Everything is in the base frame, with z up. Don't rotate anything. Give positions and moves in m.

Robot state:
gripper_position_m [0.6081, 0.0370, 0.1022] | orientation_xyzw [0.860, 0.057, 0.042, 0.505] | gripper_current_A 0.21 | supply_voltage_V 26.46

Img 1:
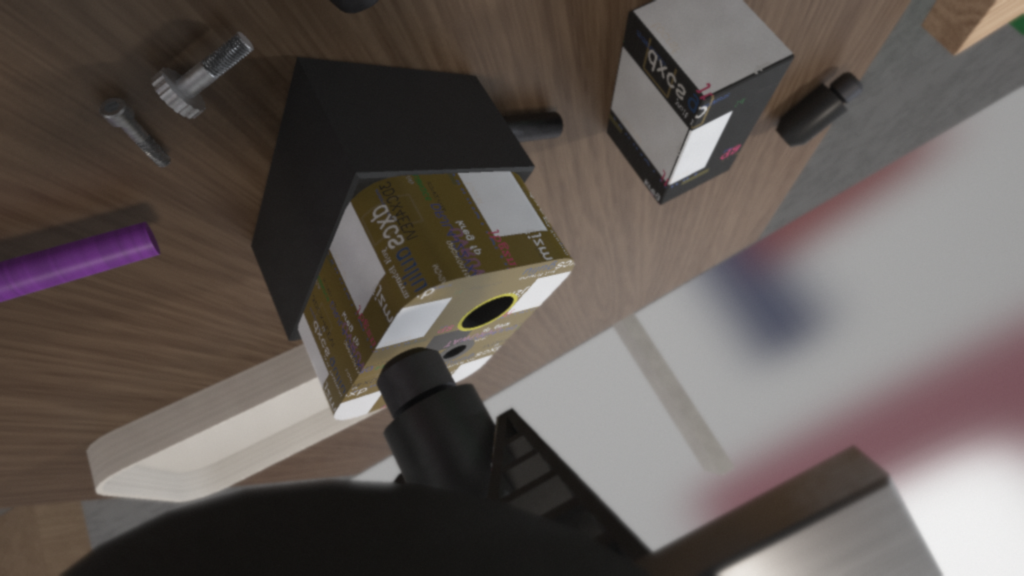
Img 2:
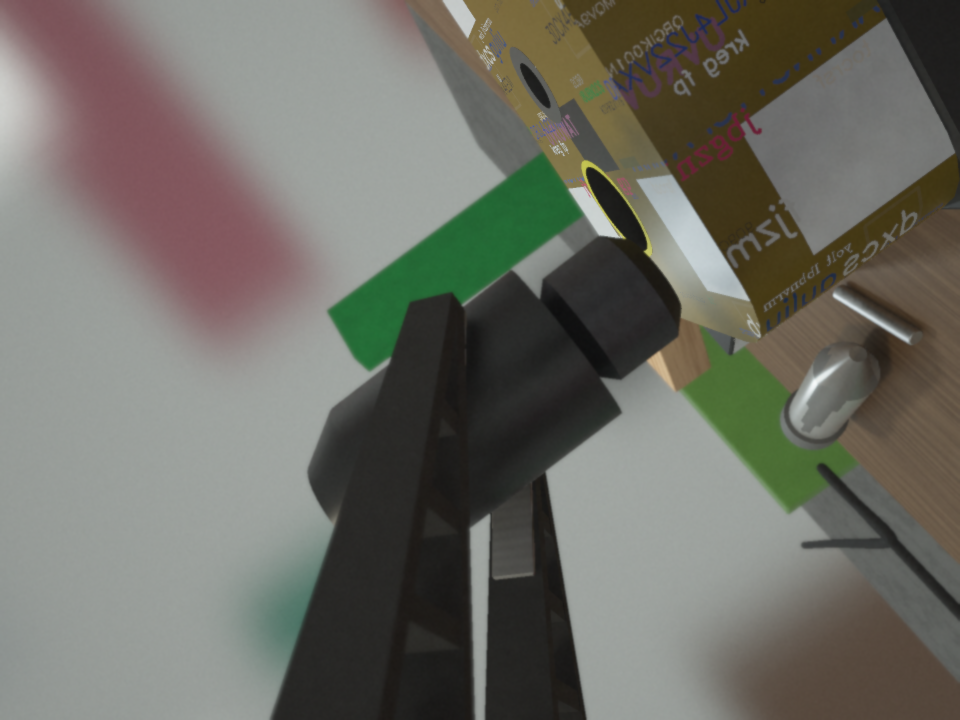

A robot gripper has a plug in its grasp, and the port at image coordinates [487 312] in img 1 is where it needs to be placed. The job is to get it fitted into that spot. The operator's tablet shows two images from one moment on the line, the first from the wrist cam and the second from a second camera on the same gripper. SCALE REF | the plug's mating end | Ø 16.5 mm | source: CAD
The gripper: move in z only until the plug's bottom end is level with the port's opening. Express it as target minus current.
[0.0000, 0.0000, -0.0086]
